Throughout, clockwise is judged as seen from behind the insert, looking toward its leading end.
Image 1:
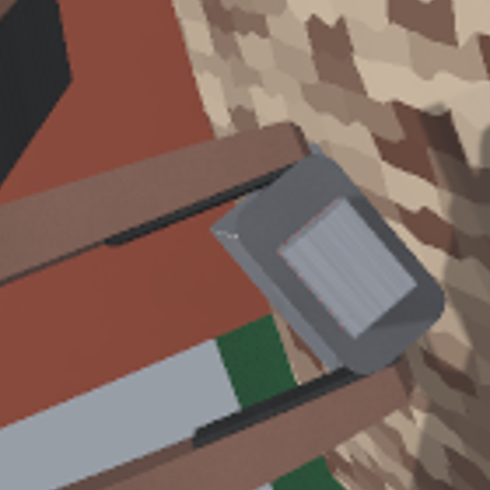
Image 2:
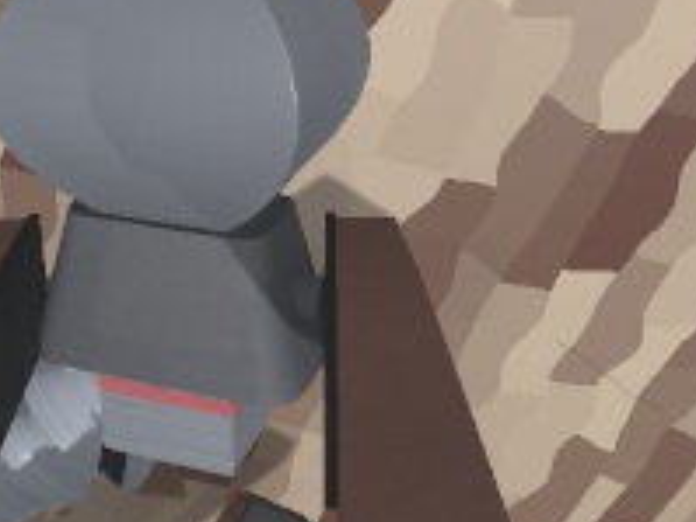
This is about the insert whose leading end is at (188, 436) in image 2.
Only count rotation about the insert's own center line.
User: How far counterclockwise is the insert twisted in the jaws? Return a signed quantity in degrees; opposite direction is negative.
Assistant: -17
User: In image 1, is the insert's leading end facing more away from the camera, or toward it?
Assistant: Toward
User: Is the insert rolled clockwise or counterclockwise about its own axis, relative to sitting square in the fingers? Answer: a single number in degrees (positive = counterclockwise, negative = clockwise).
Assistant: -17
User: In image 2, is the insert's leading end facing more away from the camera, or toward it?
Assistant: Away
